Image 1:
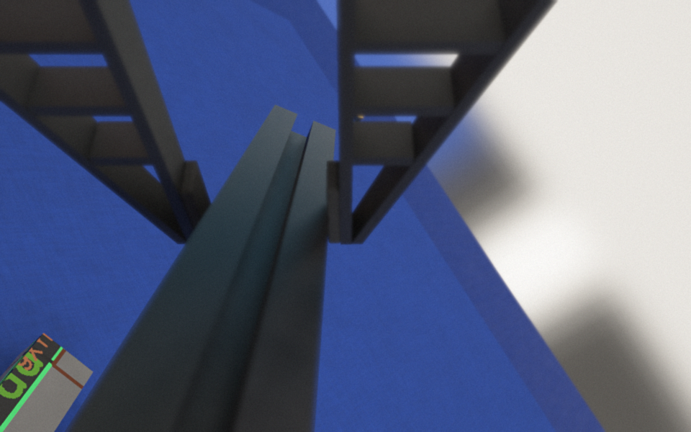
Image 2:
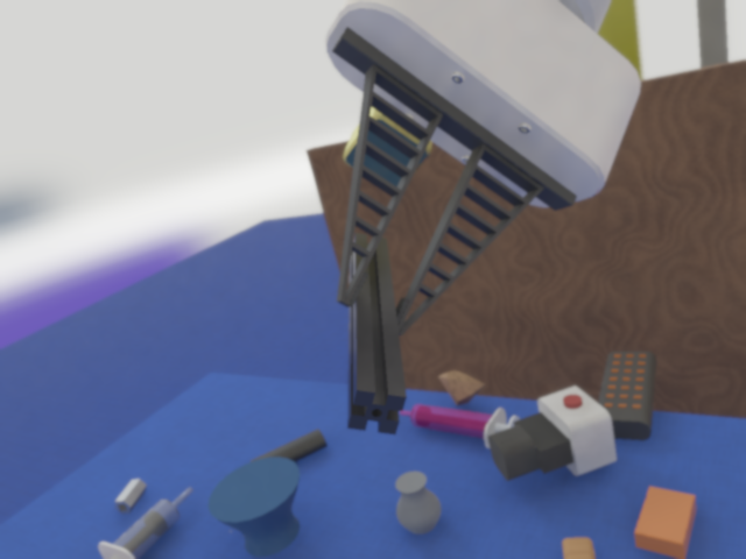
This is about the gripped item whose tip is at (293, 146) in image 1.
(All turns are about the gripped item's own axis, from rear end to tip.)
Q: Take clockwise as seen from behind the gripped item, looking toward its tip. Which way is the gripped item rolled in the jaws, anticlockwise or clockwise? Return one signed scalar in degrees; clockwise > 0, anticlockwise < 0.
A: +23
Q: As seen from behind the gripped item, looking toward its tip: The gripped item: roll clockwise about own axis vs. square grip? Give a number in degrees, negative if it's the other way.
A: +23
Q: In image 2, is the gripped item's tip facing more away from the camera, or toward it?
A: Toward
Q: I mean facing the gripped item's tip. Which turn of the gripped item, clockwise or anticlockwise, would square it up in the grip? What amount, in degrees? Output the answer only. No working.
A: Clockwise, 23°
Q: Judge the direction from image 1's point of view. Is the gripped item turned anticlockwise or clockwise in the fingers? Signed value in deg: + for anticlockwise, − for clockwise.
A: -23
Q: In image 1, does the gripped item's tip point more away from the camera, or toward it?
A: Away
